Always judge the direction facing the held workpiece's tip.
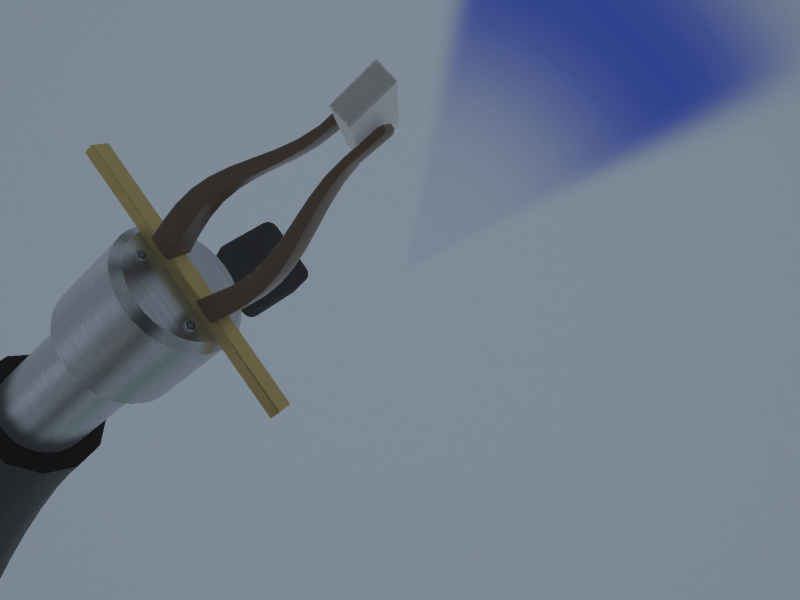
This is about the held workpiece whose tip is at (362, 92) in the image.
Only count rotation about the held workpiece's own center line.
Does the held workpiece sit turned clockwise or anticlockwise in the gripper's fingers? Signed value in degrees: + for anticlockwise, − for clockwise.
9
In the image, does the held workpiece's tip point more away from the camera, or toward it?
toward
